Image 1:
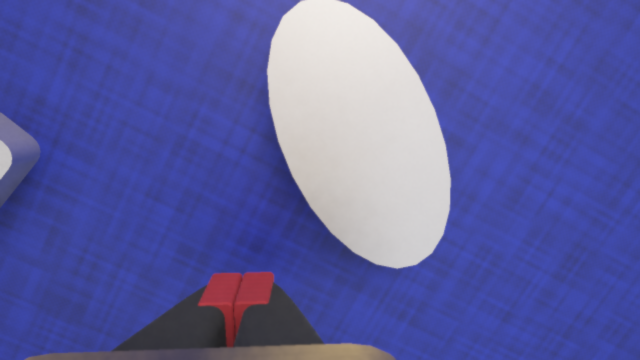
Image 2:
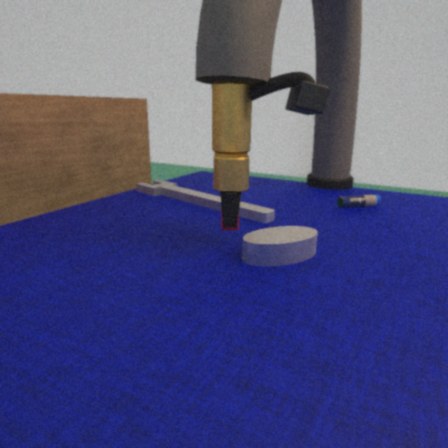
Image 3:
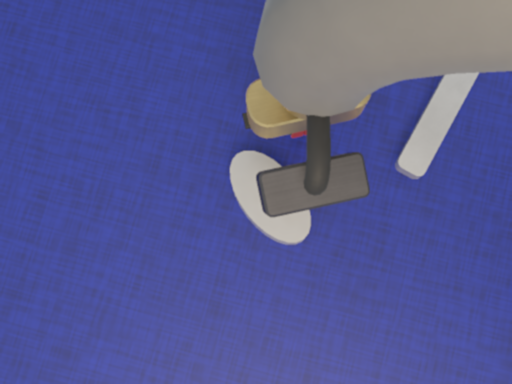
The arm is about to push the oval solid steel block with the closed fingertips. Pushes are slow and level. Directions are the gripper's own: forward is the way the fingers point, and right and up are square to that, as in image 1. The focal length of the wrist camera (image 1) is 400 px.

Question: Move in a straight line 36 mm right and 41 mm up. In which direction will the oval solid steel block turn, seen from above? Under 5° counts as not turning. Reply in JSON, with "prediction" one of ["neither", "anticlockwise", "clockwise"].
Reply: {"prediction": "anticlockwise"}

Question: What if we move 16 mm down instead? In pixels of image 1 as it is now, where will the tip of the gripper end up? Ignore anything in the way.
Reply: (246, 340)

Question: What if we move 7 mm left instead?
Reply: (224, 299)
